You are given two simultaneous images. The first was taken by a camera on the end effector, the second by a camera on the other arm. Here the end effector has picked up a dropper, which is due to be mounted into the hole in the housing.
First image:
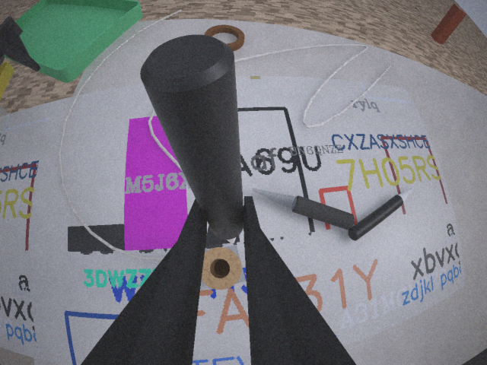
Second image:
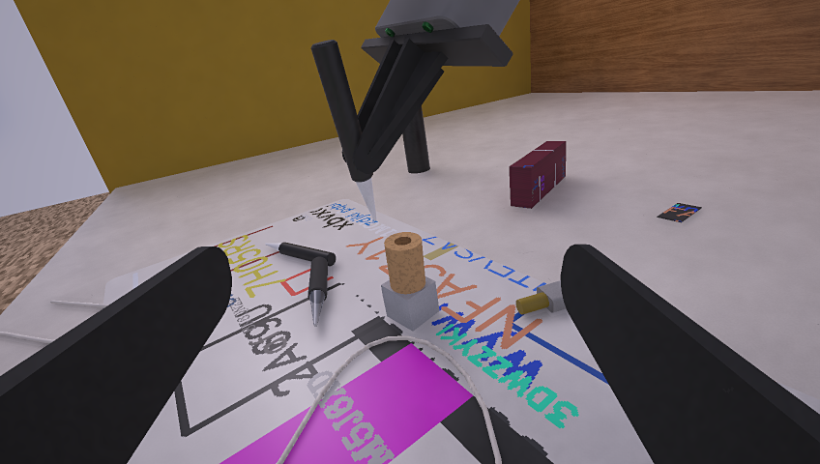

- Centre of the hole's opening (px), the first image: (219, 268)
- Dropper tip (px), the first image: (232, 241)
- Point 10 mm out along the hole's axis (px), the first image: (218, 269)
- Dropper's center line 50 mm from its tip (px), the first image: (218, 191)
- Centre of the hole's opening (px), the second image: (402, 240)
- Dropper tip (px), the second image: (375, 220)
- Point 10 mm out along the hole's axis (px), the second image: (400, 224)
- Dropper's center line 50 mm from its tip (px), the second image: (348, 128)
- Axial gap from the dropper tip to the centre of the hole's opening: 14 mm
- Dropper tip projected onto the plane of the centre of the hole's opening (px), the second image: (378, 243)
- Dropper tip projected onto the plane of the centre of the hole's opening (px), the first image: (232, 244)

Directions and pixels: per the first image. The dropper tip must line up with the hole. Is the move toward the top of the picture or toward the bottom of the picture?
Down

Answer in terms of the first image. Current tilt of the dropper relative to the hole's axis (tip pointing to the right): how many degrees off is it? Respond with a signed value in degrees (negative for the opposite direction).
3.3

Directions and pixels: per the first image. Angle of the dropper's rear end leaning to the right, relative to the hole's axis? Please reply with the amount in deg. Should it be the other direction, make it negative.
-3.3

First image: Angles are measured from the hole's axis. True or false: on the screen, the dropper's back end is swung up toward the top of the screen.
True

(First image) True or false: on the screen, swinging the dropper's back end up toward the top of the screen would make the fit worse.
True

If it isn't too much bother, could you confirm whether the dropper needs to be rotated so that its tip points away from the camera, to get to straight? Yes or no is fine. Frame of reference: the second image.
No

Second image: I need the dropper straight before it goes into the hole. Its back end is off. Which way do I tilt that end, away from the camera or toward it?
Away from the camera.
